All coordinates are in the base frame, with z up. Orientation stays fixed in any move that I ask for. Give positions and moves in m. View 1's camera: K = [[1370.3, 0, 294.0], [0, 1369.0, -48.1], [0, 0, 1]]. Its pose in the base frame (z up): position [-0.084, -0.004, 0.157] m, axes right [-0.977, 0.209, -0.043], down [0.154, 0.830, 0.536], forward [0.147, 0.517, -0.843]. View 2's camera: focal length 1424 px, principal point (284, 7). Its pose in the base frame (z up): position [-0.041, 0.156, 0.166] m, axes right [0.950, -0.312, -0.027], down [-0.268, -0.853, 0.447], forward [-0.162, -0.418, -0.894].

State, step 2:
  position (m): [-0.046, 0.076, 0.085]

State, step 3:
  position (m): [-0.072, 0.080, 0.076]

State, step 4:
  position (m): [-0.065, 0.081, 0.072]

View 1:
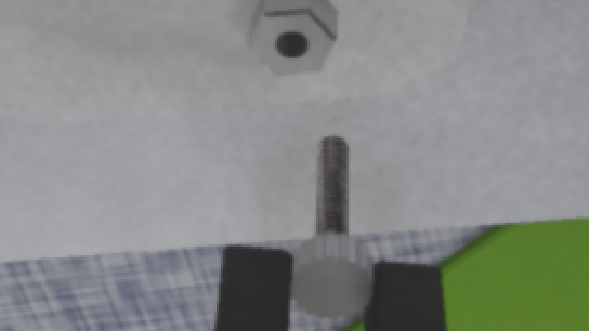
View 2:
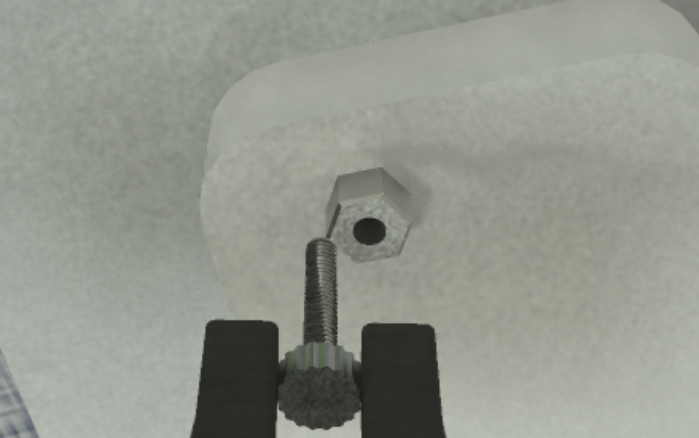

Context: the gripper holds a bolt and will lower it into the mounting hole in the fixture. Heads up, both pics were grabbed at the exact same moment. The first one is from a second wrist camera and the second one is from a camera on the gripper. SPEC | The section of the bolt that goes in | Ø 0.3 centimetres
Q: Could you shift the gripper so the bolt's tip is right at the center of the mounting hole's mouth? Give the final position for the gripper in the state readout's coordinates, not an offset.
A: [-0.062, 0.075, 0.063]
